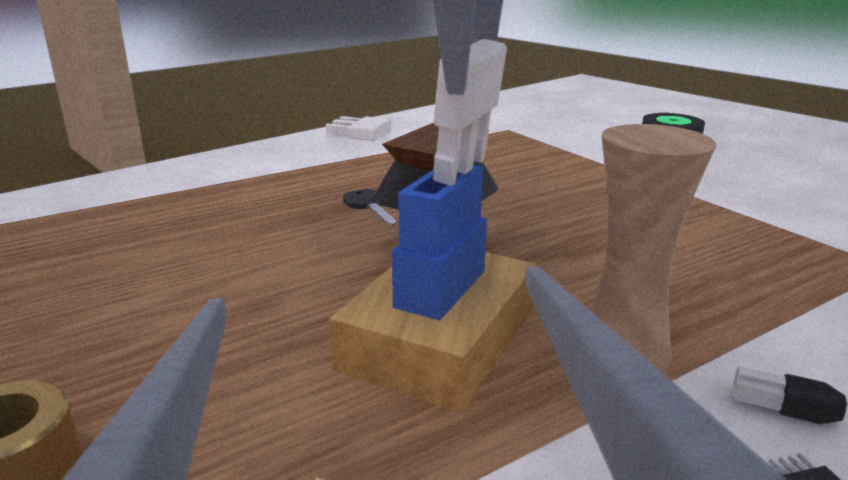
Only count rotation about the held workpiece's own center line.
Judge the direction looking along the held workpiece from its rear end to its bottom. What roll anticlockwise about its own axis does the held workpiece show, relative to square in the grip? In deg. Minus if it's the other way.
-10

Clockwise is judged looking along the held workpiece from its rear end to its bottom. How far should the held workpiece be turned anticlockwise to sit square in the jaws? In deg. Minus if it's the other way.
10

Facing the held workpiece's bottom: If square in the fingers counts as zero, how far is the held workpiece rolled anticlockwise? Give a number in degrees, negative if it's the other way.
10
